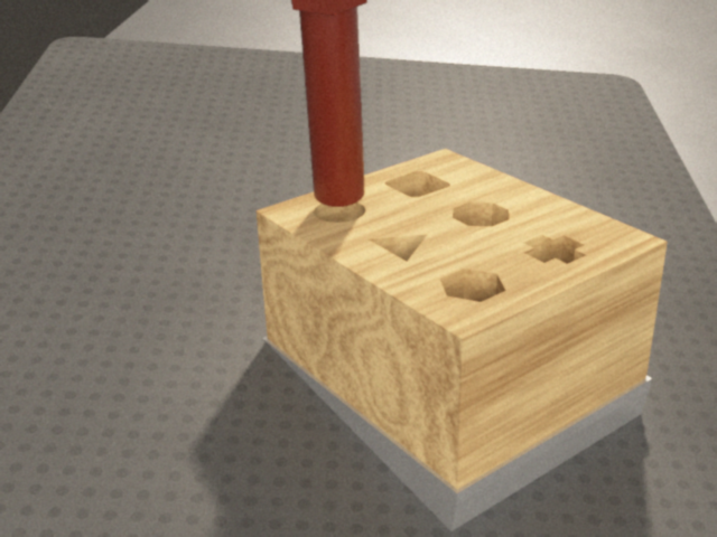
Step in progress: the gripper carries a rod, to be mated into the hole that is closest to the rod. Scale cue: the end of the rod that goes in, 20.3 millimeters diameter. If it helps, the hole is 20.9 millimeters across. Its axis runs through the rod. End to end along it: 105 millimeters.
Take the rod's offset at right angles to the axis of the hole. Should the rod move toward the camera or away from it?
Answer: toward
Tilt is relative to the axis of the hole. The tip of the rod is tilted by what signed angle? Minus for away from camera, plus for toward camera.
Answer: -10°
